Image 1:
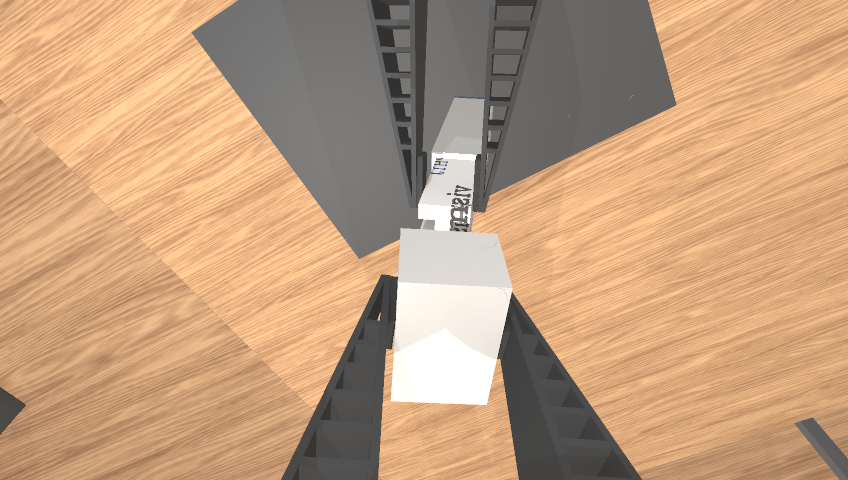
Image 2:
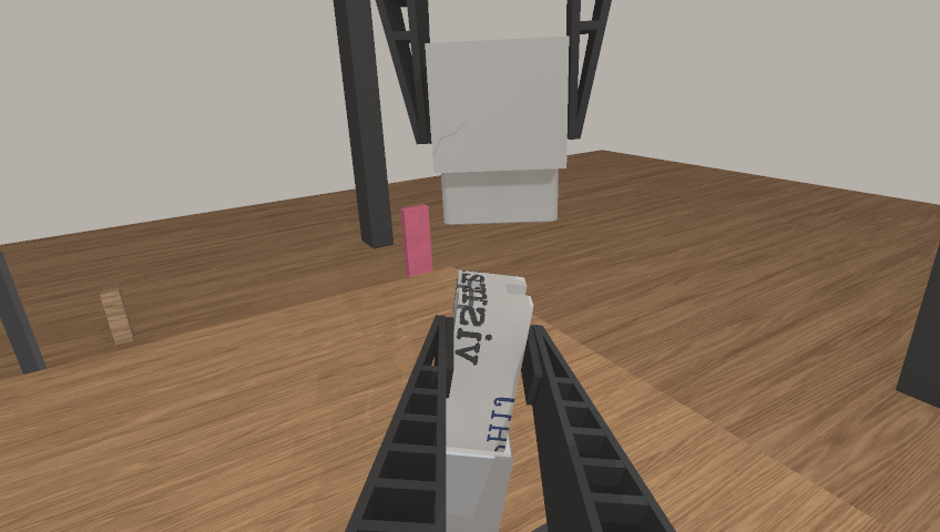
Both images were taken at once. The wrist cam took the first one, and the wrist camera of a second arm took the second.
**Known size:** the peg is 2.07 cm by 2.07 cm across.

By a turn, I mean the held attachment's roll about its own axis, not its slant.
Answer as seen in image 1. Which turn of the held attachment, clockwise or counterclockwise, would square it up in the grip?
Clockwise
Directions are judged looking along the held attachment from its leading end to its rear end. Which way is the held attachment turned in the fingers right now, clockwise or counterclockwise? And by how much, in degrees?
Clockwise, 3 degrees
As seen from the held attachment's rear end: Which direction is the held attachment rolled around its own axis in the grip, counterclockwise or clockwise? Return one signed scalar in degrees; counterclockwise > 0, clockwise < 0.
+3
